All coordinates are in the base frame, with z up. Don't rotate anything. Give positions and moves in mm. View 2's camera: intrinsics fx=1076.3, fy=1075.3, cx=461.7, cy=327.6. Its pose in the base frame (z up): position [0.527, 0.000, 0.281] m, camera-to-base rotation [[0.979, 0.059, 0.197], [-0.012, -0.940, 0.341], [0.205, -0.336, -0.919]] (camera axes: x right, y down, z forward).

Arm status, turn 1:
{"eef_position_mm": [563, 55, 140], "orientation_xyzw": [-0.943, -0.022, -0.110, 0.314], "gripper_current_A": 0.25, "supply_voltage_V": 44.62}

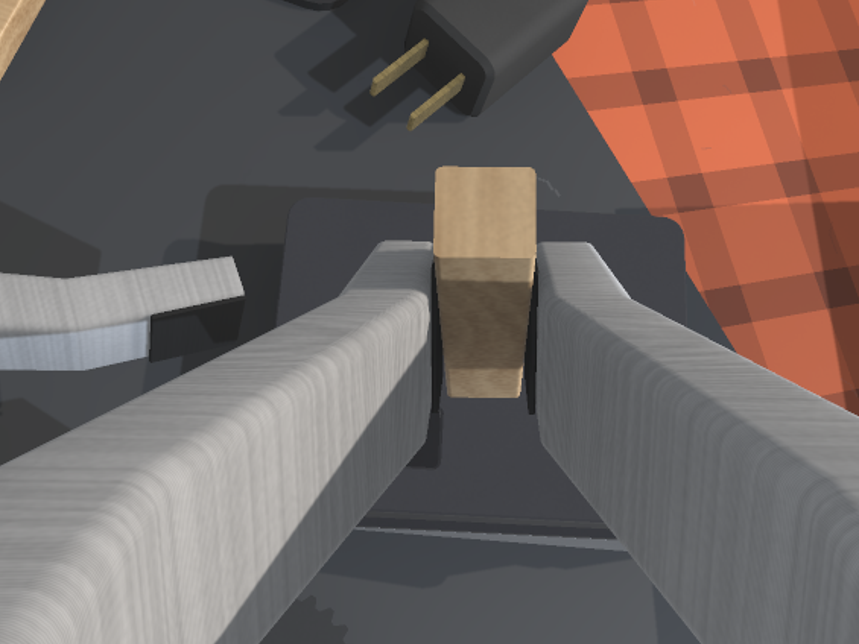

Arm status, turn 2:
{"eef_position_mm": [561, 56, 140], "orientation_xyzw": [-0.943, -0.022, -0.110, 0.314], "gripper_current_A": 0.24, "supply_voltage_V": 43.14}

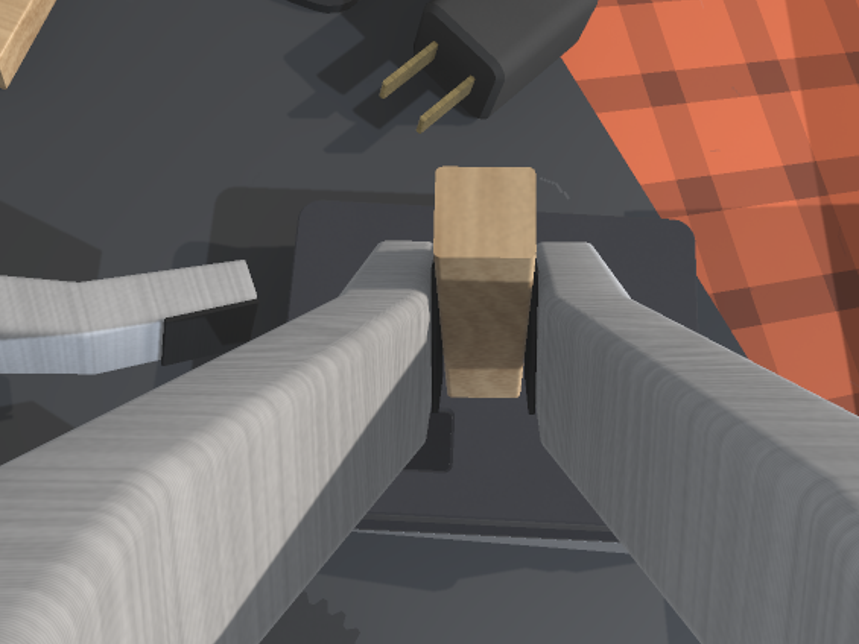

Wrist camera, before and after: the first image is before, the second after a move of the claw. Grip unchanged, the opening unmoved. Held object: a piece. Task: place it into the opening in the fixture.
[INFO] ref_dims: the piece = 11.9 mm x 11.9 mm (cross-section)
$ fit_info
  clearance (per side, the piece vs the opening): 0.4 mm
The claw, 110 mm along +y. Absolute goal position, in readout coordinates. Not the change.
[561, 166, 140]

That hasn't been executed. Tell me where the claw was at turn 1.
[563, 55, 140]

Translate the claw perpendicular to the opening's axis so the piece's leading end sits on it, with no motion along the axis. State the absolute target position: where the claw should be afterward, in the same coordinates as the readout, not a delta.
[551, 56, 138]

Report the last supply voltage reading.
43.14 V
